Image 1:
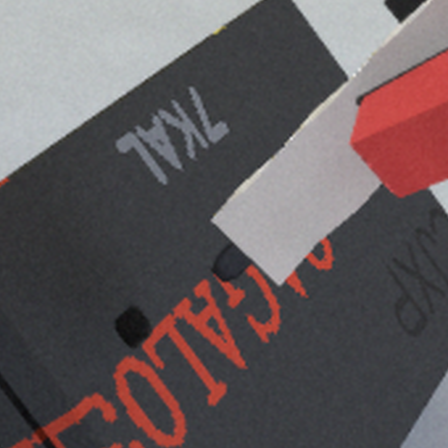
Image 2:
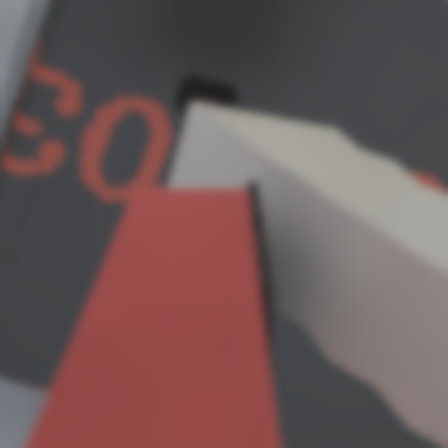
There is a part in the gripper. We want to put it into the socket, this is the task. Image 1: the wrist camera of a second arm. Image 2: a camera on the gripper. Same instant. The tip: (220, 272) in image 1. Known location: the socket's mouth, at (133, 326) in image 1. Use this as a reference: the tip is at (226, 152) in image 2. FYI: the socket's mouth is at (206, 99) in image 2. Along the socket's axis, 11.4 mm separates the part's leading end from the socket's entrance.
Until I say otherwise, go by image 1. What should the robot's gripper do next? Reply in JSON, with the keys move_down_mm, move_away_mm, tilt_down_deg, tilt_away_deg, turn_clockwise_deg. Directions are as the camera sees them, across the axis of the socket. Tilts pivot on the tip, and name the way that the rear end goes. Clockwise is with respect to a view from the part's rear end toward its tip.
{"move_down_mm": -0.1, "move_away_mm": -1.1, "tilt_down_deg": 11, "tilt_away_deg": -11, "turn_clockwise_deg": 2}
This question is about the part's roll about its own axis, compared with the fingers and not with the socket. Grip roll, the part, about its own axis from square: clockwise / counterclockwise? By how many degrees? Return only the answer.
clockwise, 15°
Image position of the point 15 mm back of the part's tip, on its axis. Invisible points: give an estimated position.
(327, 166)
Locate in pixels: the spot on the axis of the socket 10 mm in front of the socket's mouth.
(204, 281)
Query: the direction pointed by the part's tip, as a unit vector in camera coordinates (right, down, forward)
[-0.67, 0.67, 0.31]
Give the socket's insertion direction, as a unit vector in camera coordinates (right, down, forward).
[-0.72, 0.48, 0.50]
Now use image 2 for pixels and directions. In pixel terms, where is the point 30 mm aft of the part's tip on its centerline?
(384, 264)
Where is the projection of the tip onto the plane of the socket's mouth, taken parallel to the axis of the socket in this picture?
(217, 105)
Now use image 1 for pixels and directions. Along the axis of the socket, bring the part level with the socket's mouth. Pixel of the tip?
(140, 323)
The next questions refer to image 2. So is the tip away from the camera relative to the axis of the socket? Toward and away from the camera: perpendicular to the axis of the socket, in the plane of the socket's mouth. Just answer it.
yes
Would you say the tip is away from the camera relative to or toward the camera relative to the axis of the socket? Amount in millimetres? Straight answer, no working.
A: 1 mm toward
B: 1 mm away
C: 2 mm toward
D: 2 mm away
B
